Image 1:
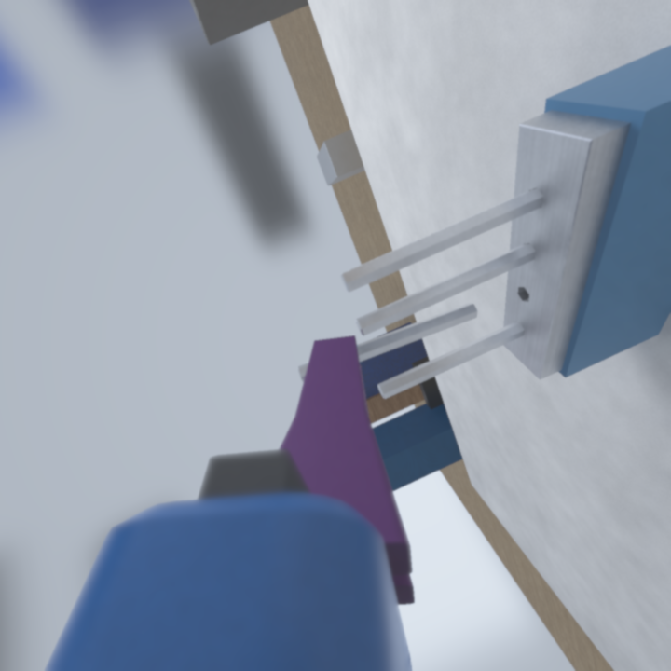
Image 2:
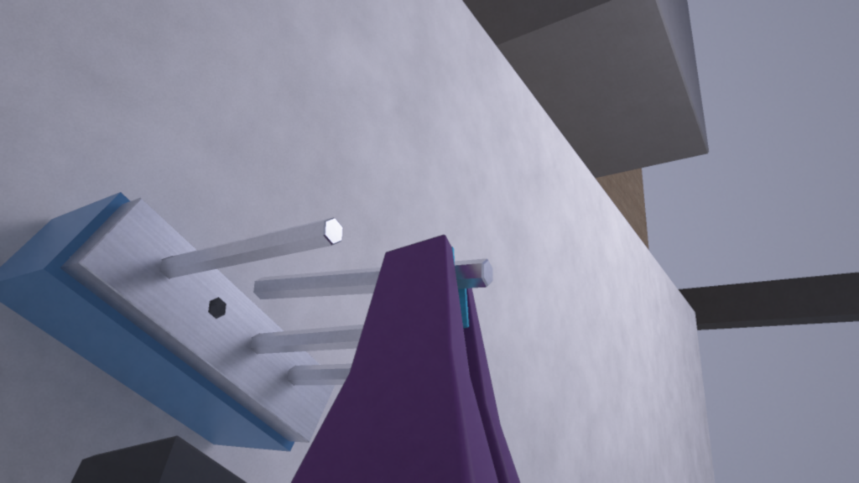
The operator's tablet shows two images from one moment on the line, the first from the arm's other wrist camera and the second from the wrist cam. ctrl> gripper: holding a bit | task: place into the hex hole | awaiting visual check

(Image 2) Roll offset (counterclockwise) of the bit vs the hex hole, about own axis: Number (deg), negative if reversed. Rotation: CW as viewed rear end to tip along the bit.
1
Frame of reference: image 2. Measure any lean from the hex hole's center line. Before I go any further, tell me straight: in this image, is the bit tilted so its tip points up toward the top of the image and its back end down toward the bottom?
Yes
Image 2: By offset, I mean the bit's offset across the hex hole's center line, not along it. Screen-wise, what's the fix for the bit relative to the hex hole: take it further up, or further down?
Take it further down on the screen.
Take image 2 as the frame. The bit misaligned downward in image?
No
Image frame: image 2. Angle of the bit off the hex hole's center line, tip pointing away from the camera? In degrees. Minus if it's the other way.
-4
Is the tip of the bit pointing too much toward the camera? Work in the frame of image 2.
Yes
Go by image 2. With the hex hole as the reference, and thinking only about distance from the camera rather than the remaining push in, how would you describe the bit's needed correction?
Closer to the camera
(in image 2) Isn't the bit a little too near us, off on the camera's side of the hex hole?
No
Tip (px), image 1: [473, 309]
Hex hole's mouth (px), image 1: [523, 294]
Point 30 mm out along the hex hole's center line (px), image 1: [452, 326]
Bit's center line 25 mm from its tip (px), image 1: [415, 331]
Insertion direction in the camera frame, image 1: [0.91, -0.41, 0.03]
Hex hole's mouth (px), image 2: [217, 307]
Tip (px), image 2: [260, 288]
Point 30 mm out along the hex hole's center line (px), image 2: [284, 298]
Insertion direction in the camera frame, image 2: [-0.83, 0.15, 0.54]
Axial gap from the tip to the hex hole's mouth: 18.2 mm
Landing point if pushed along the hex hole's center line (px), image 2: [222, 294]
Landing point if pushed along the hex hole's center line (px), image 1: [515, 291]
